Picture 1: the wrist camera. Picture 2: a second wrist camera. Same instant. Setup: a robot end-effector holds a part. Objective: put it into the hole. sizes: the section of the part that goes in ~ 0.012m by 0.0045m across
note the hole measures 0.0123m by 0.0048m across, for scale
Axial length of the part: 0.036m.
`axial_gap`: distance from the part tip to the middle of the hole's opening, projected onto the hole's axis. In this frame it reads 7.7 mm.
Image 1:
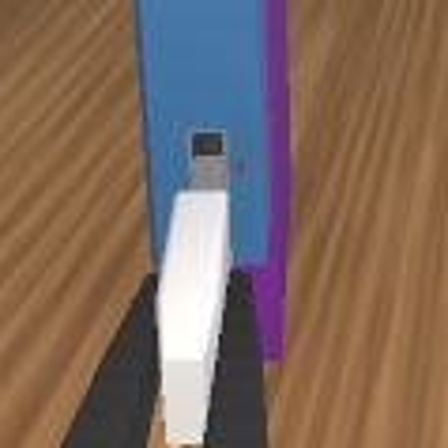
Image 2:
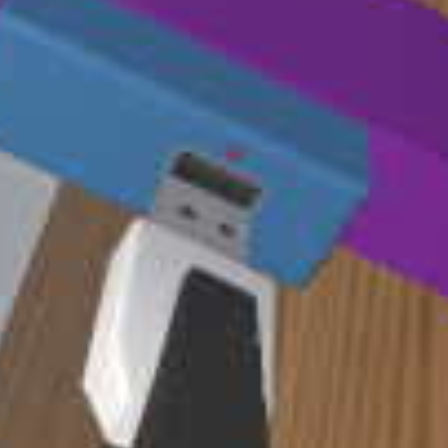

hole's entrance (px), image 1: [208, 166]
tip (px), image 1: [211, 188]
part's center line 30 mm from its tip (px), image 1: [190, 355]
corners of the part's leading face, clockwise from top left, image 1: [194, 154], [224, 153], [228, 221], [198, 222]
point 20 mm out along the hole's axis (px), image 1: [191, 260]
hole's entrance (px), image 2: [214, 182]
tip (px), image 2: [201, 206]
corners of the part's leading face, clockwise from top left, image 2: [168, 172], [250, 211], [233, 238], [151, 200]
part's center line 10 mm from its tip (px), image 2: [195, 259]
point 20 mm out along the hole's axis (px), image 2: [200, 292]
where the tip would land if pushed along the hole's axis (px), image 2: [206, 167]
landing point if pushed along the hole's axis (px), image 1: [217, 155]
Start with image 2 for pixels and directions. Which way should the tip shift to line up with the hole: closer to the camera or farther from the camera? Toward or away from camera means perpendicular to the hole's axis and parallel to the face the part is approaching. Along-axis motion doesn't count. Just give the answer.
farther
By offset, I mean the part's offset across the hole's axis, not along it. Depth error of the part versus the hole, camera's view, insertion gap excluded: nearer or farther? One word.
nearer
